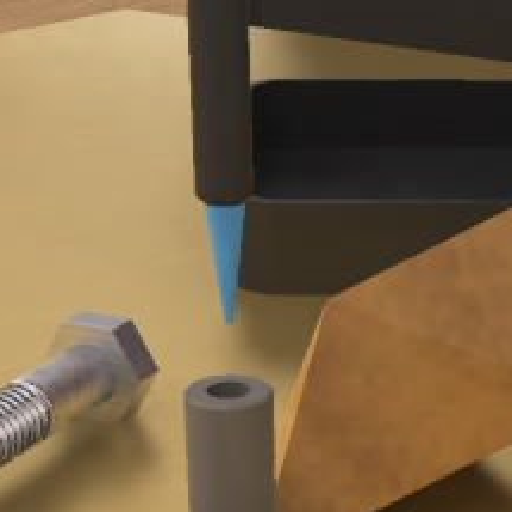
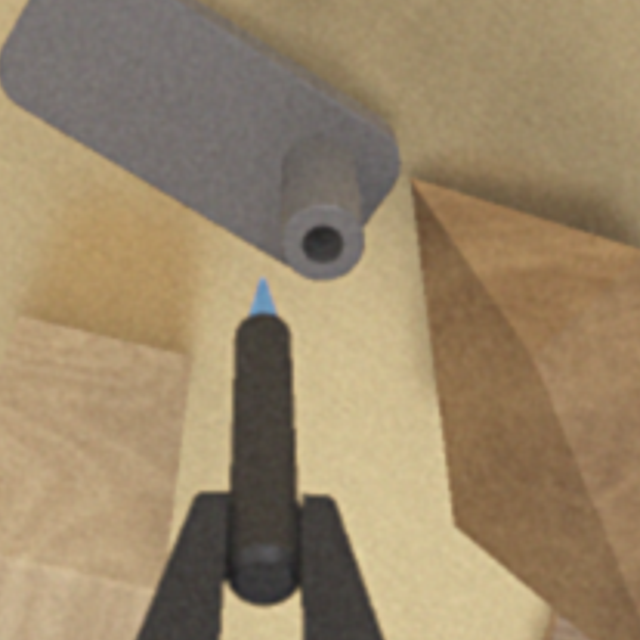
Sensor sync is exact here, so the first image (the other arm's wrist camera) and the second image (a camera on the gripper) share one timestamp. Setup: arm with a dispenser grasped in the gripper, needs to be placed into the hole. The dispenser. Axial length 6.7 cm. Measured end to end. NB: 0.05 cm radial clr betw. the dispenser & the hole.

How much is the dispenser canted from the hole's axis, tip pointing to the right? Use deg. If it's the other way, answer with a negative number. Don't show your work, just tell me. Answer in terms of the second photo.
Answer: -1
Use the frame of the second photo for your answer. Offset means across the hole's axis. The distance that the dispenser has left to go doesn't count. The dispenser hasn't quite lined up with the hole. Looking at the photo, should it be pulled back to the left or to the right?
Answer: It should be pulled back to the right.
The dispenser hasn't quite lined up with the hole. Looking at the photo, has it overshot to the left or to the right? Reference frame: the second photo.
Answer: It has overshot to the left.
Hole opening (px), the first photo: (228, 390)
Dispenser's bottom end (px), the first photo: (228, 322)
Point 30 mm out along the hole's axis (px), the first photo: (220, 173)
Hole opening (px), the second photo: (322, 244)
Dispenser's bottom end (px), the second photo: (262, 281)
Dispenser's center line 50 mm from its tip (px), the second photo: (263, 484)
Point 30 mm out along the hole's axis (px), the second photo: (328, 340)
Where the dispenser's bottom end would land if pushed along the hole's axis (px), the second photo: (264, 243)
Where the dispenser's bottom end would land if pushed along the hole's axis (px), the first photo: (232, 413)
